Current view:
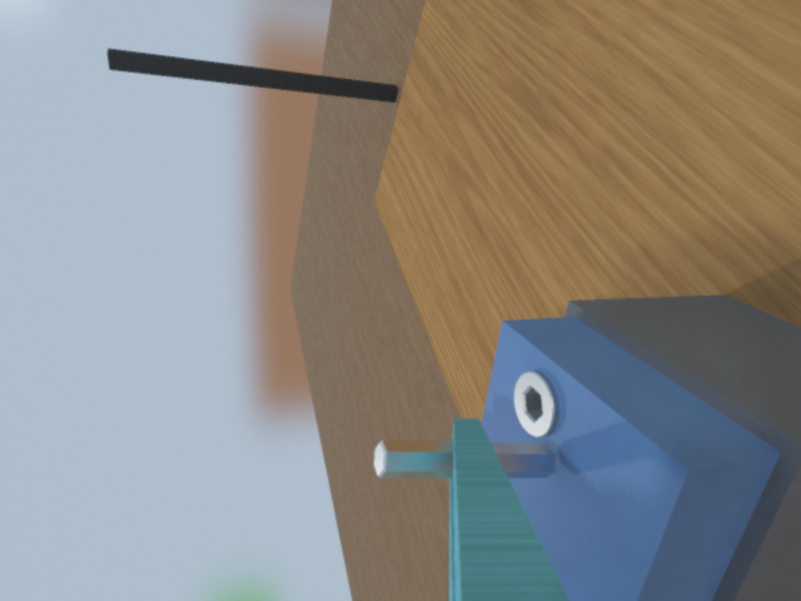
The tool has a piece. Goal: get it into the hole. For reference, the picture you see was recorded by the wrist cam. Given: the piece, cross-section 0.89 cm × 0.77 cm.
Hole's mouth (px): (532, 404)
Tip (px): (547, 461)
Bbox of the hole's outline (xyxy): [523, 388, 541, 420]
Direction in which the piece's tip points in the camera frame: [0.94, 0.11, 0.33]
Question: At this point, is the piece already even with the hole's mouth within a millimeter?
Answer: Yes
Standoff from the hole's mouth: 0.7 mm
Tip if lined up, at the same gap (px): (530, 404)
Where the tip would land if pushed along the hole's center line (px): (549, 460)
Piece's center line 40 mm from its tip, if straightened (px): (409, 484)
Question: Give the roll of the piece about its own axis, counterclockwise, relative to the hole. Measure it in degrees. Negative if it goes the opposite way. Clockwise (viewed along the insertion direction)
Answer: 0
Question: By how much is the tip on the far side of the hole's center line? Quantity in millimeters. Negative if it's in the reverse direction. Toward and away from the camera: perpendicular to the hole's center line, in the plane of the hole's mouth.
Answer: -2.7
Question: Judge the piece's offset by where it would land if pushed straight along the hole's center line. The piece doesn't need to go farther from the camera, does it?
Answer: Yes, it does.
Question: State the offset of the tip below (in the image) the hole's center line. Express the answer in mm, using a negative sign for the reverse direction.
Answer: 15.4
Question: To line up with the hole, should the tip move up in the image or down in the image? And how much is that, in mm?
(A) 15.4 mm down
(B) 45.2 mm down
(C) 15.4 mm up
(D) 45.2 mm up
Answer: C
